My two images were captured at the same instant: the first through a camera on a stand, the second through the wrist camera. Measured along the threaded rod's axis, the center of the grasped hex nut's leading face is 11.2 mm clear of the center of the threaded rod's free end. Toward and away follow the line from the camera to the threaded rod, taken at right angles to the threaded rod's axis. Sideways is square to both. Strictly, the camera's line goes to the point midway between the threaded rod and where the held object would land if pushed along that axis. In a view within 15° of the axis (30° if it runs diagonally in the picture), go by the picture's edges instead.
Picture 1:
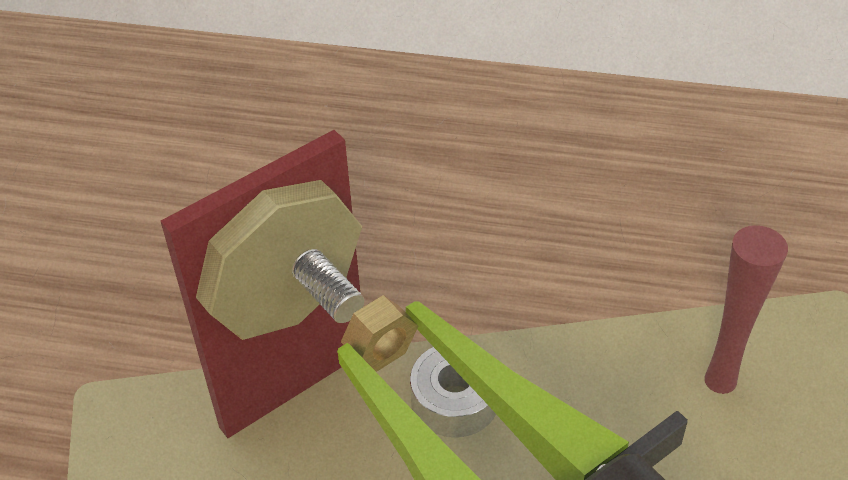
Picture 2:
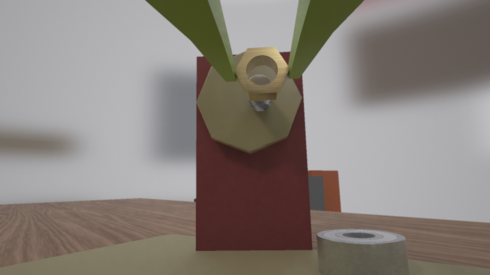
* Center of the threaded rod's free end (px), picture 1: (350, 309)
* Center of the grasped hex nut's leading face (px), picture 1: (369, 323)
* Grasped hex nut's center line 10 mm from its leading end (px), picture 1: (384, 338)
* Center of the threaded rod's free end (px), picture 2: (259, 86)
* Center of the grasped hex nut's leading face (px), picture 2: (262, 79)
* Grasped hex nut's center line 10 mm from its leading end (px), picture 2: (262, 72)
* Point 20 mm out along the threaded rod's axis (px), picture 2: (258, 73)
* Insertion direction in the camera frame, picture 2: [0.07, 0.16, 0.98]
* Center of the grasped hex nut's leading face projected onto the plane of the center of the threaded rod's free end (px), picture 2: (262, 85)
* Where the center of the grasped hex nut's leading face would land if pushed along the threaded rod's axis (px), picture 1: (354, 306)
